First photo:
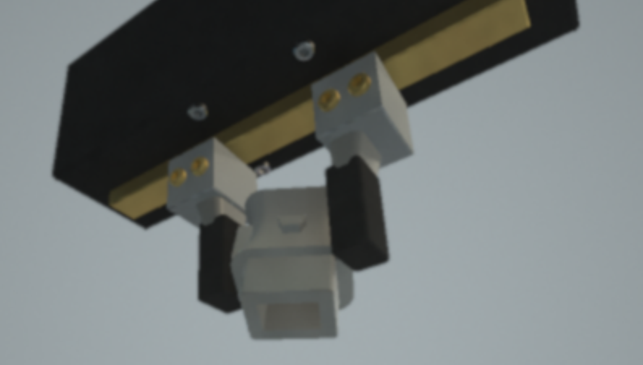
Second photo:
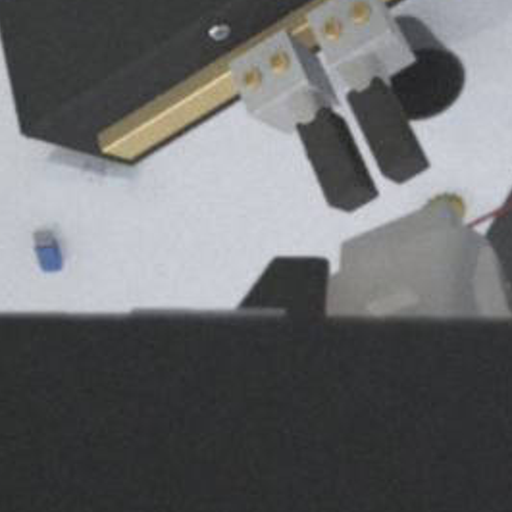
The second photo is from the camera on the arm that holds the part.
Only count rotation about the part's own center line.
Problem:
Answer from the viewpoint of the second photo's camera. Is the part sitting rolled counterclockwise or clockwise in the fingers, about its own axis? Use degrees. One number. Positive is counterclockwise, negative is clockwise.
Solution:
25

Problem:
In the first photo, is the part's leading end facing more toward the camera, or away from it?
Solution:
toward

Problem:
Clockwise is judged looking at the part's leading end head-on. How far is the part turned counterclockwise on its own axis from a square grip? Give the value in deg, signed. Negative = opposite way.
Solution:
-25
